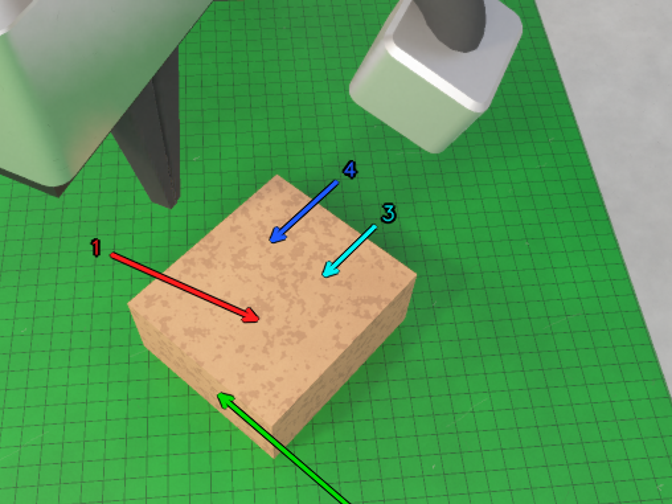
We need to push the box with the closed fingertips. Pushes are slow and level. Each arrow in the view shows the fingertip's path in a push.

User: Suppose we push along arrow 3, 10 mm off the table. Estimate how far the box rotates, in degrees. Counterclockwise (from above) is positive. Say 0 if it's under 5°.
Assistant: 0
